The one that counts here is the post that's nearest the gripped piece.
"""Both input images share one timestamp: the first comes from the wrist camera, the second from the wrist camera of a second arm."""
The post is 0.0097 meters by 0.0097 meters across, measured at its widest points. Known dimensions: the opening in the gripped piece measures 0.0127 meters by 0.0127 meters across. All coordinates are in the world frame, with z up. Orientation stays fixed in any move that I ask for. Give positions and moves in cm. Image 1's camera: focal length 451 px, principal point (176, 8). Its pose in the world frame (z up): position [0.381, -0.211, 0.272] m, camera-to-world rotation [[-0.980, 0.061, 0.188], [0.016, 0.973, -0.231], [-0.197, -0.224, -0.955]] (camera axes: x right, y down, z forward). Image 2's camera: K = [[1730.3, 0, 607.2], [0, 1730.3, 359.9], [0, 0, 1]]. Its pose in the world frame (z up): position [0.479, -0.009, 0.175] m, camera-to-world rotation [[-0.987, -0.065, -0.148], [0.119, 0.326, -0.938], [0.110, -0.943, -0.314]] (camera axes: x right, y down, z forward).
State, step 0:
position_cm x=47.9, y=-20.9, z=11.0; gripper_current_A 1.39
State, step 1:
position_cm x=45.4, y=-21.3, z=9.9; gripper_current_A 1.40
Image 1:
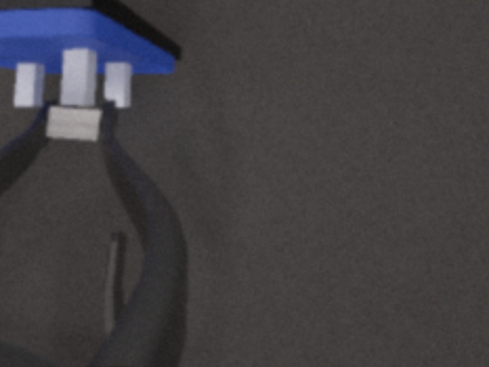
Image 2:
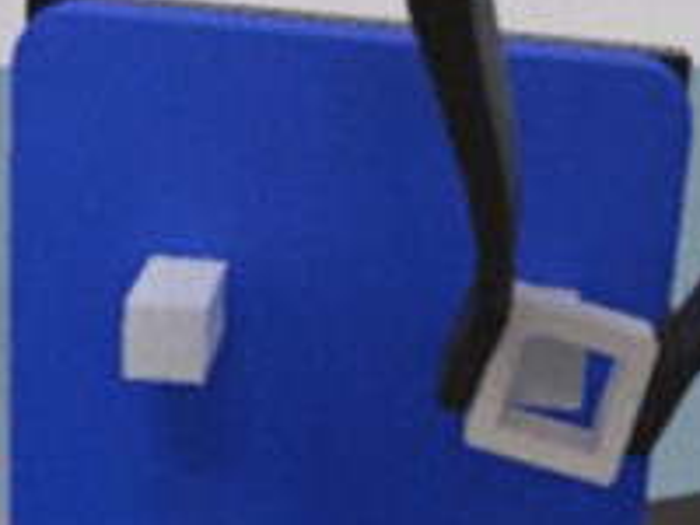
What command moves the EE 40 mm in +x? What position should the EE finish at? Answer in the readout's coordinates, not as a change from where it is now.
x=49.4, y=-21.3, z=9.9
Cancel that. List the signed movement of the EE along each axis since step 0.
x=-2.5, y=-0.4, z=-1.1
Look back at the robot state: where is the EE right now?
x=45.4, y=-21.3, z=9.9
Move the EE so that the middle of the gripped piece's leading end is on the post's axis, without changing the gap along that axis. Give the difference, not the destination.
x=0.1, y=0.0, z=-0.1
